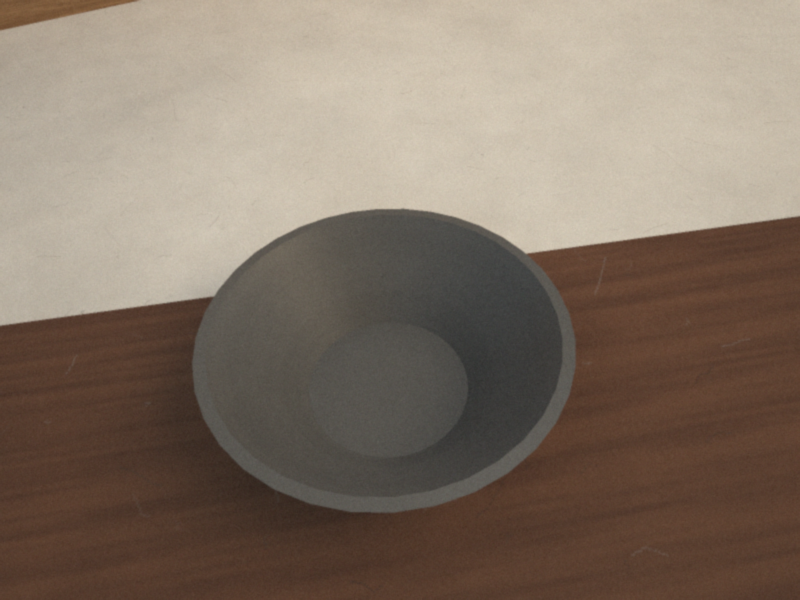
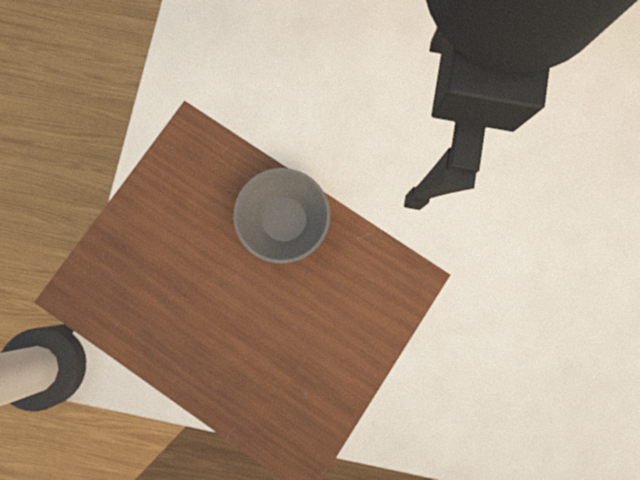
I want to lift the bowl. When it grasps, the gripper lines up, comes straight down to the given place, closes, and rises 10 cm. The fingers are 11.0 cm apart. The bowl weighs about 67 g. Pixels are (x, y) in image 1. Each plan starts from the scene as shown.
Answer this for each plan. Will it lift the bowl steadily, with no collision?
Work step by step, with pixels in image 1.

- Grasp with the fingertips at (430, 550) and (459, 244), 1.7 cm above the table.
Way in: clear.
The fingers overlap it by 1.7 cm from their tips.
Width at the pads: 10.1 cm
Once gripped, the pads press on it about 10° from head-on.
Weight: about 67 g
Center of mass: (386, 364), 1.9 cm horizontally from the middle of where it's gripped
The pads can hold that.
Answer: Yes

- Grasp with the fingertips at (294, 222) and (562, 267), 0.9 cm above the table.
Way in: clear.
Between the pads: nothing. They close 0.5 cm to the side of it.
Answer: No

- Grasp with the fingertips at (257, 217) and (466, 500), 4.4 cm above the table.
Way in: clear.
Between the pads: nothing. They close 1.0 cm short of it.
Answer: No

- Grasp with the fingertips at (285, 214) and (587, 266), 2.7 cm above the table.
Way in: clear.
The fingers overlap it by 0.7 cm from their tips.
They meet a corner or a slope.
That's too steep for friction to hold.
Answer: No

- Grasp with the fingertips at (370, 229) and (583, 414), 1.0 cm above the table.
Way in: clear.
The fingers overlap it by 2.4 cm from their tips.
They meet a corner or a slope.
That's too steep for friction to hold.
Answer: No

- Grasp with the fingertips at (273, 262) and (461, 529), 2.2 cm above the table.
Way in: clear.
The fingers overlap it by 1.1 cm from their tips.
Width at the pads: 10.4 cm
Once gripped, the pads press on it about 10° from head-on.
Weight: about 67 g
Center of mass: (386, 364), 1.4 cm horizontally from the middle of where it's gripped
The pads can hold that.
Answer: Yes
